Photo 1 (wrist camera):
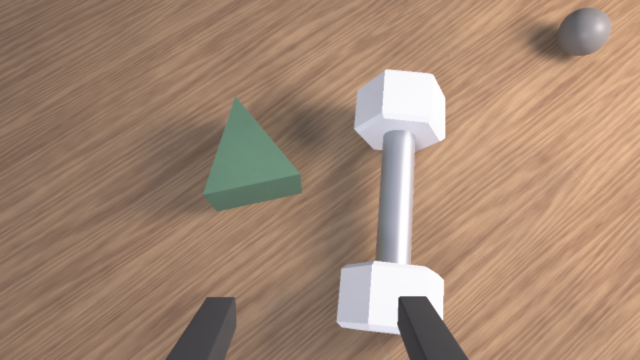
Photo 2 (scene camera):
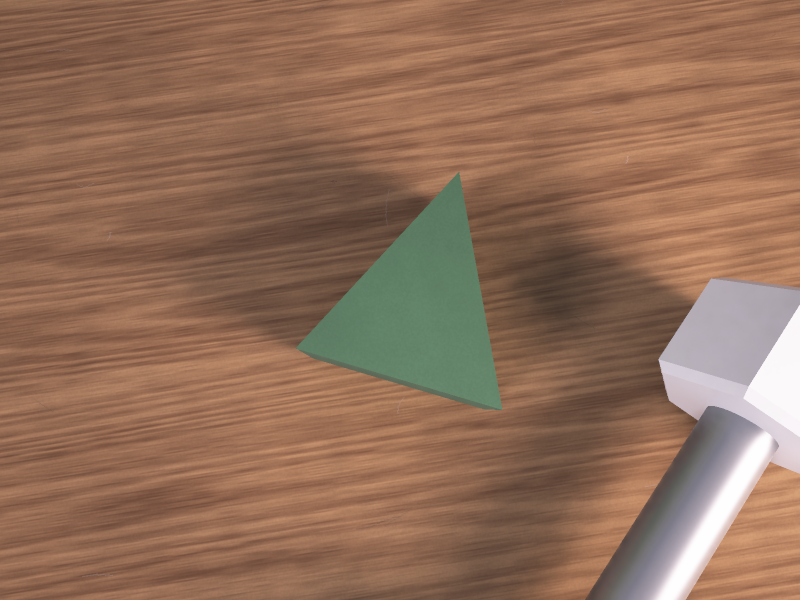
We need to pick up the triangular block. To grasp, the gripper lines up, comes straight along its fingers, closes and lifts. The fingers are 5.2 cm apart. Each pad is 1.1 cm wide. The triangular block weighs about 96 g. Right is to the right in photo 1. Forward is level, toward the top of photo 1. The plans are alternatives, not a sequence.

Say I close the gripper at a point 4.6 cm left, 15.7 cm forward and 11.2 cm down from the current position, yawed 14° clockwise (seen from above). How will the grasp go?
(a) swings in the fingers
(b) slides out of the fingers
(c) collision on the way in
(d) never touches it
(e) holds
d

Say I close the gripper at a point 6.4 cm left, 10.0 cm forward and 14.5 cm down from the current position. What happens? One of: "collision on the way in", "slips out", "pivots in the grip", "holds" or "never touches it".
collision on the way in

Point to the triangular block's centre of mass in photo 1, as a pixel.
(250, 164)

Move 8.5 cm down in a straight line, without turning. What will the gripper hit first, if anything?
Nothing

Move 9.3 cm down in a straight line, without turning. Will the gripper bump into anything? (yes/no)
no

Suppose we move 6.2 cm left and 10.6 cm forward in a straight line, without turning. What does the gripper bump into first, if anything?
Nothing
